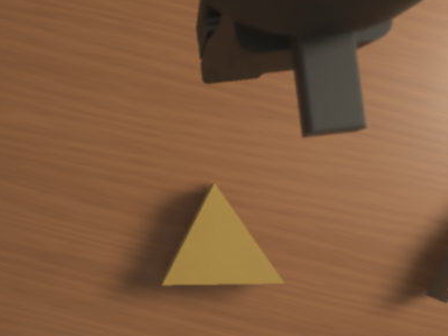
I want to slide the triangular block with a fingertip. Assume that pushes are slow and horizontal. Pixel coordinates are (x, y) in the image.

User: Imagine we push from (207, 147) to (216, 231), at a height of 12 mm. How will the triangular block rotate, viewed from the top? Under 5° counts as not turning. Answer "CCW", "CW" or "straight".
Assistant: straight
